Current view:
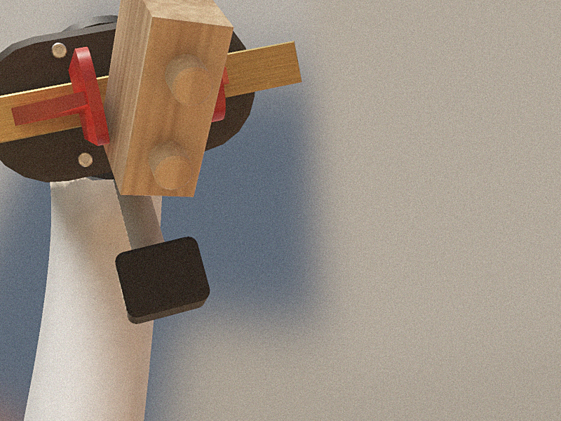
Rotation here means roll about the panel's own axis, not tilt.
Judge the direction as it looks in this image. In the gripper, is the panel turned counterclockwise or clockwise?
clockwise
